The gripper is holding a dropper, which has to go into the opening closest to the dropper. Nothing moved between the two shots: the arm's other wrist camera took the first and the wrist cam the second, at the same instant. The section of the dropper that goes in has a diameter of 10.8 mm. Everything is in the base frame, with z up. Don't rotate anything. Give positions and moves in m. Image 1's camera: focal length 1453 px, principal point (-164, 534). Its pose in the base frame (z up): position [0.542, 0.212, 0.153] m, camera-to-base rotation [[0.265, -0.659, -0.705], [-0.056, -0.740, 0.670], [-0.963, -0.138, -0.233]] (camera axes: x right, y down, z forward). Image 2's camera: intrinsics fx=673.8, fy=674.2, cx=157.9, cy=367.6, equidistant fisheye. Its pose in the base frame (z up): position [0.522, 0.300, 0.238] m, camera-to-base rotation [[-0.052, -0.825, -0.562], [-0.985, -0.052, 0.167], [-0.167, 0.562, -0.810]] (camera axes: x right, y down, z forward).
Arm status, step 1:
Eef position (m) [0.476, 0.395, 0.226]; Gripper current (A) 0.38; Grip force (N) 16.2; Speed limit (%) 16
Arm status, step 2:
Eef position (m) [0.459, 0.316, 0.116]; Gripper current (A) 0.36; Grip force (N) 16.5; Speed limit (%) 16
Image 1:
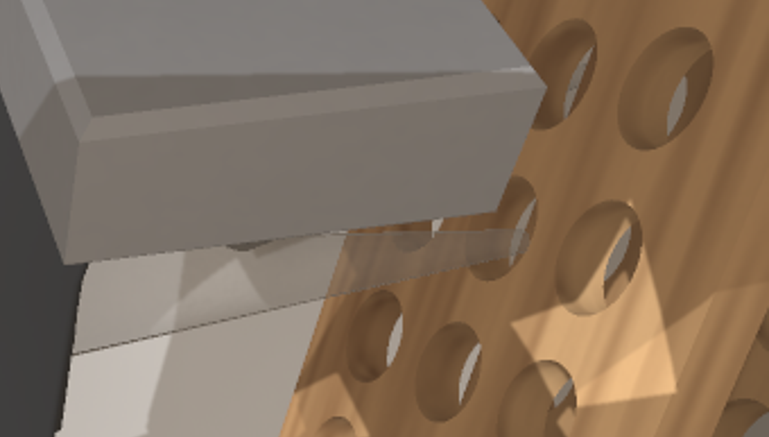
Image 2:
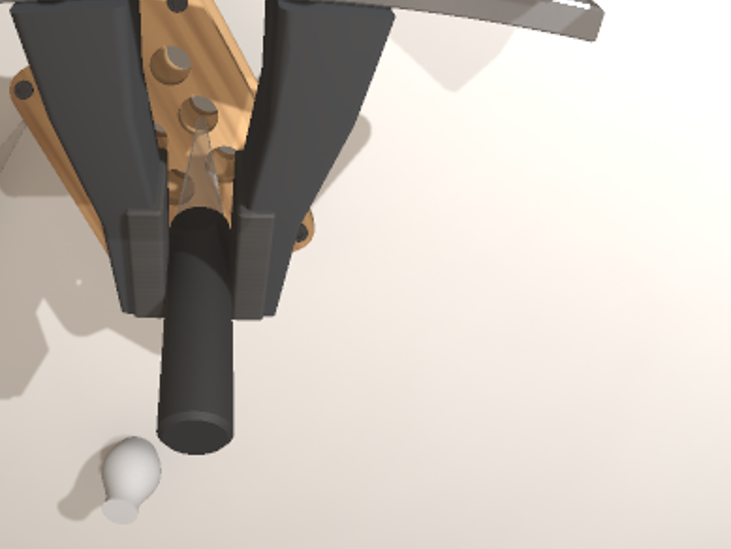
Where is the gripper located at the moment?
[0.459, 0.316, 0.116]
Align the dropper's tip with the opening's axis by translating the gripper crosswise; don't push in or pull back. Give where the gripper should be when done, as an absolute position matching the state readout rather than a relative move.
[0.458, 0.318, 0.116]
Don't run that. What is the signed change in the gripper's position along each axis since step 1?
[-0.017, -0.079, -0.110]
